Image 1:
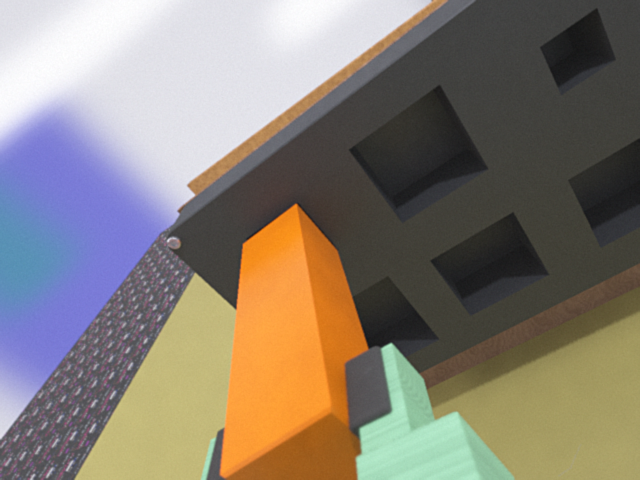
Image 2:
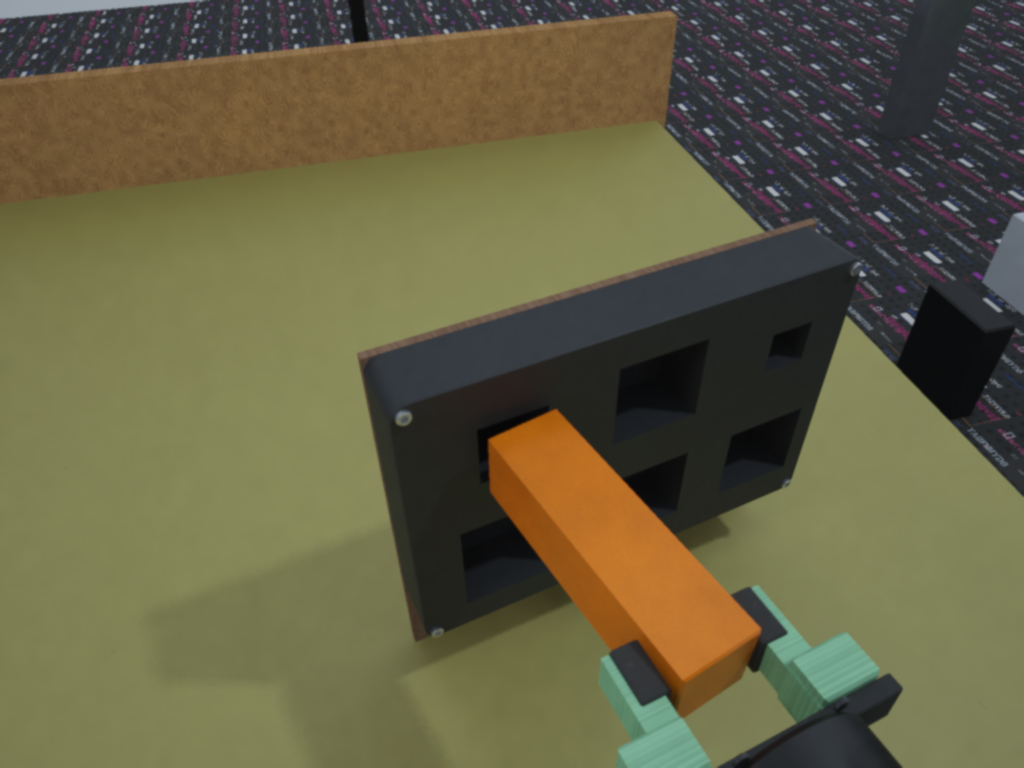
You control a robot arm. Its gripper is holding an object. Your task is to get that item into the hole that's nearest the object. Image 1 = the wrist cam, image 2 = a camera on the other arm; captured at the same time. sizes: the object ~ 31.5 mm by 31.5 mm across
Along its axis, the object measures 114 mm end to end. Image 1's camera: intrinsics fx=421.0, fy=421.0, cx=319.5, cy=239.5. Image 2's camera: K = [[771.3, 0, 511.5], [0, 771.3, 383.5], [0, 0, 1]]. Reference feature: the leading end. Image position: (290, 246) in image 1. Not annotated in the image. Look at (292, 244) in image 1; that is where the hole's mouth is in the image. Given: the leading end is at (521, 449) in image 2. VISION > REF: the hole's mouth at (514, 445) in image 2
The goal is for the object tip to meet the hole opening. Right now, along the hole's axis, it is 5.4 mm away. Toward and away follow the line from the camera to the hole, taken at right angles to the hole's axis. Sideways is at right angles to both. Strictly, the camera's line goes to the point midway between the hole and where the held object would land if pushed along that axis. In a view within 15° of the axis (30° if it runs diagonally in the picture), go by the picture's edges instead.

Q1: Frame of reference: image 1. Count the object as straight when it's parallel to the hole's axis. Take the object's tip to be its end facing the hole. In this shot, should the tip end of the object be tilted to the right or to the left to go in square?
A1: It should be tilted to the right.

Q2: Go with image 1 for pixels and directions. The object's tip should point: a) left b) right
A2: b

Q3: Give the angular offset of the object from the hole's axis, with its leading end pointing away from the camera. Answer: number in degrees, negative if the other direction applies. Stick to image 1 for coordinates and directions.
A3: 3

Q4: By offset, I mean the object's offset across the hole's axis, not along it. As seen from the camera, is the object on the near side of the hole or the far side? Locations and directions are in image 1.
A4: near

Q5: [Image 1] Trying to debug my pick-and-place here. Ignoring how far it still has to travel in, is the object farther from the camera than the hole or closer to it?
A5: Closer

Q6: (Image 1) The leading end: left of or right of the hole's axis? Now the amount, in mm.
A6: 0.7 mm left
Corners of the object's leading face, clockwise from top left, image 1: (245, 243), (296, 205), (334, 249), (286, 284)
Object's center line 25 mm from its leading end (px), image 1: (294, 274)
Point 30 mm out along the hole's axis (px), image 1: (289, 280)
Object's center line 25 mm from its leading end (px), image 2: (556, 490)
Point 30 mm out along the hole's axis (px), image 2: (547, 495)
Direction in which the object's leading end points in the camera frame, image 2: [-0.52, -0.58, 0.63]
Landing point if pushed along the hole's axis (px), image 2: (516, 441)
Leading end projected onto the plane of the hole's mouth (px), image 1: (291, 240)

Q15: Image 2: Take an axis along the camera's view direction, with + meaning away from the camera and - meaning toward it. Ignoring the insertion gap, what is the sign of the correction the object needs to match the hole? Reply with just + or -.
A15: +

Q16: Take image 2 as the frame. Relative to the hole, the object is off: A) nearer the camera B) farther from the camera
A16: A
